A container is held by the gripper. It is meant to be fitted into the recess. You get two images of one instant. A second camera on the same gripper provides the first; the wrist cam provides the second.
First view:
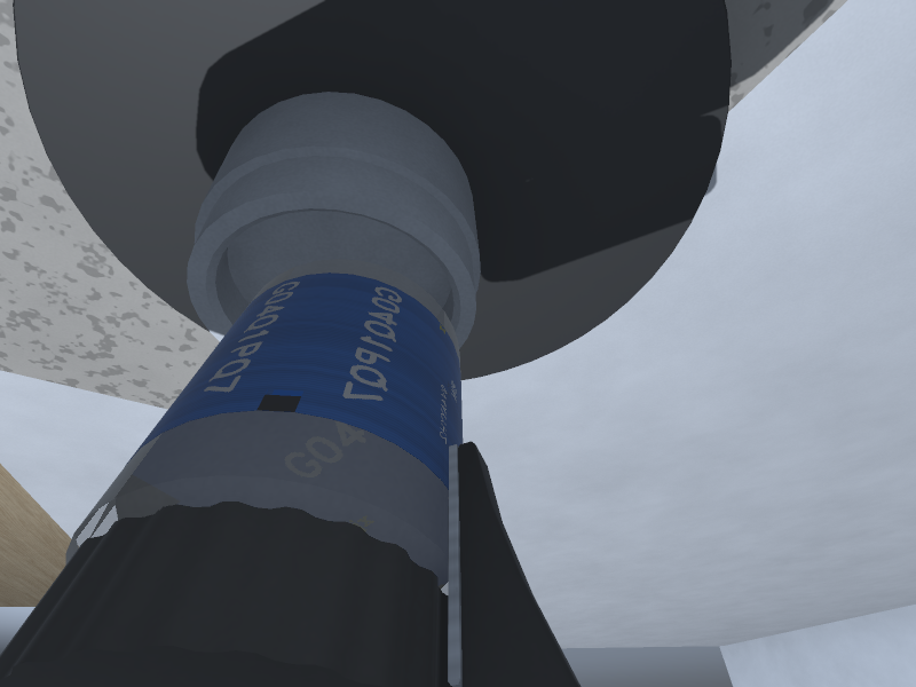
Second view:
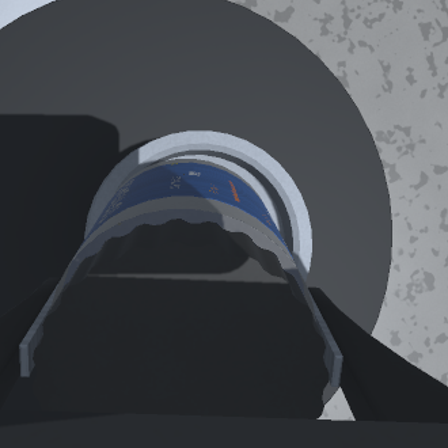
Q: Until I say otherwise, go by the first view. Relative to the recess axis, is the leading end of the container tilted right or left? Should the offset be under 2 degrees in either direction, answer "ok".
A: right

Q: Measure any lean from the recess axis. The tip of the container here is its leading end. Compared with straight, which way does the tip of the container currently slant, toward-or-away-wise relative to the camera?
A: Away from the camera

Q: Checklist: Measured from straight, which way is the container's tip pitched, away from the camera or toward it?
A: The tip is pitched 17° away from the camera.

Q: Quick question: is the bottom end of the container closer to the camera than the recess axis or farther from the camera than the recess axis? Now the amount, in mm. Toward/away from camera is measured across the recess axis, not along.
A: 3.6 mm closer
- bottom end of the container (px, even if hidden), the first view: (354, 354)
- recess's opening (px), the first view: (339, 312)
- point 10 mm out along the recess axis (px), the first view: (334, 345)
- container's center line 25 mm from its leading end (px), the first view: (328, 437)
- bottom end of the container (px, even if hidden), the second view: (186, 243)
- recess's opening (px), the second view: (202, 243)
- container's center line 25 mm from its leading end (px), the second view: (185, 278)
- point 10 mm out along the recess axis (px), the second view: (206, 243)
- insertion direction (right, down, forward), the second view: [-0.11, 0.02, 0.99]
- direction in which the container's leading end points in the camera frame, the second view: [-0.01, -0.27, 0.96]
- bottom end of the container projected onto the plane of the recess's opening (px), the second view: (182, 243)
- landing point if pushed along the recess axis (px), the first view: (359, 305)

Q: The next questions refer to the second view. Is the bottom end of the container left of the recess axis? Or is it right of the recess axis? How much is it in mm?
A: 5.7 mm left
